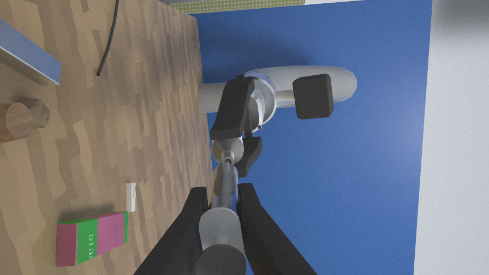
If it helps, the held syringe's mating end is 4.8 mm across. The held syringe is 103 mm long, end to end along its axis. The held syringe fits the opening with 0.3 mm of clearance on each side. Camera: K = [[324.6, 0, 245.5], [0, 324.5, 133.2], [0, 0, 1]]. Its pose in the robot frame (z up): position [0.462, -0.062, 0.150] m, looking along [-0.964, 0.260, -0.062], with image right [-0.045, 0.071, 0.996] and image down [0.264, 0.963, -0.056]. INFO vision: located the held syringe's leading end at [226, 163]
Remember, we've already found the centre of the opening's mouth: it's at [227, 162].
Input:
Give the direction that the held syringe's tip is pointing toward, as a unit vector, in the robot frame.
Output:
[-1.00, 0.00, -0.09]
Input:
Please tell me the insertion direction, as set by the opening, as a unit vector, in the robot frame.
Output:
[-0.99, 0.00, -0.11]
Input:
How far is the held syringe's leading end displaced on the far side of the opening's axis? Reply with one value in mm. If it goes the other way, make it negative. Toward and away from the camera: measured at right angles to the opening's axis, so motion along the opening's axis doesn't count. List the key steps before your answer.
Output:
Tip at [226, 163], opening at [227, 162]
Gap along the axis ≈ 14.9 mm
Pushed straight in, it lands at [226, 156]
Its miss has a component of 6.2 px toward the camera
Scale that way ≈ 1.37 px/mm
Offset = 6.2 / 1.37 = 4.5 mm
So: -4.5
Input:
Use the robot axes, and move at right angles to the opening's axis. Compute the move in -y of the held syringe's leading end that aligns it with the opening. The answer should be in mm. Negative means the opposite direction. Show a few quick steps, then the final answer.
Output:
Move right ≈ 1.2 mm, along [-0.11, 0.07, 0.99]
Move away from the camera ≈ 4.6 mm, along [0.01, 1.00, -0.07]
y: 1.2 × 0.07 + 4.6 × 1.0 = 4.7 mm
So: -4.7
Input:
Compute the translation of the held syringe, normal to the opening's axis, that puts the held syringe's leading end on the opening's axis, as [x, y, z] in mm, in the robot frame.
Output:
[-0.1, 4.6, 0.8]
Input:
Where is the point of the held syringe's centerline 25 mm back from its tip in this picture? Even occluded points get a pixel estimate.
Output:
[225, 178]
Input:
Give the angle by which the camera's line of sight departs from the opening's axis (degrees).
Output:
20
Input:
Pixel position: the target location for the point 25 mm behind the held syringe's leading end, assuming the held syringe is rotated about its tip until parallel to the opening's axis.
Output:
[226, 178]
